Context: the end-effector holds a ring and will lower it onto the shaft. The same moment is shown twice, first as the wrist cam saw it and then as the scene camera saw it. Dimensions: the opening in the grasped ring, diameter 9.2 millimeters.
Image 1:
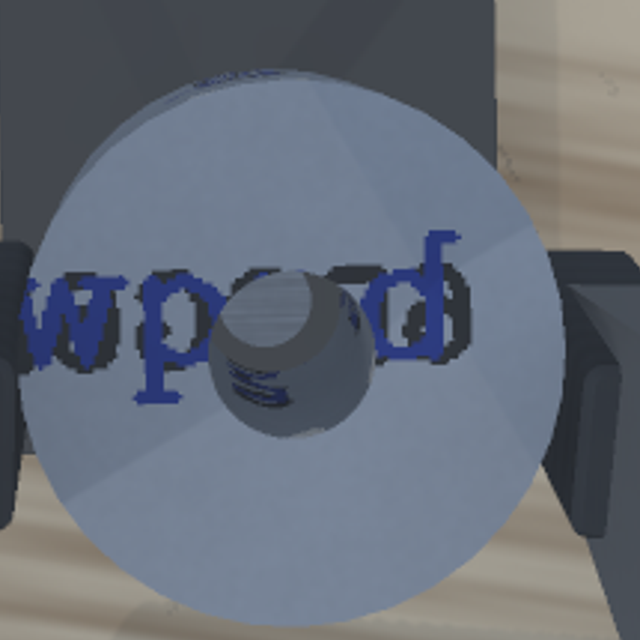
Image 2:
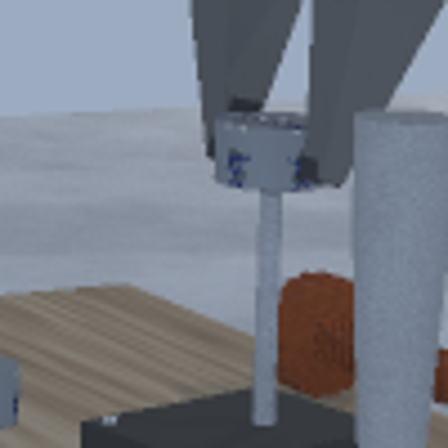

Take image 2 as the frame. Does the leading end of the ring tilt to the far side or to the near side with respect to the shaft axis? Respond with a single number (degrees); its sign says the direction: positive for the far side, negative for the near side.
0
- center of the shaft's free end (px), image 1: [264, 300]
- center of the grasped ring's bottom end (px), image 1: [270, 301]
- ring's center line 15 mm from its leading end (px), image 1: [289, 349]
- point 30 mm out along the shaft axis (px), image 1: [312, 410]
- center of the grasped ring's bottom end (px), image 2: [270, 181]
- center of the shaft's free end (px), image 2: [271, 192]
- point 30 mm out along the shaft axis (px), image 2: [275, 80]
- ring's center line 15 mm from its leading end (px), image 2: [272, 125]
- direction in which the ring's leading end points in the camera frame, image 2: [-0.03, 0.98, 0.21]
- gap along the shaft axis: 2.9 mm
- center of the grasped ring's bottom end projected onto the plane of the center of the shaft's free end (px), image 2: [269, 192]
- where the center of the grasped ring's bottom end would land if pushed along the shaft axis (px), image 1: [267, 293]
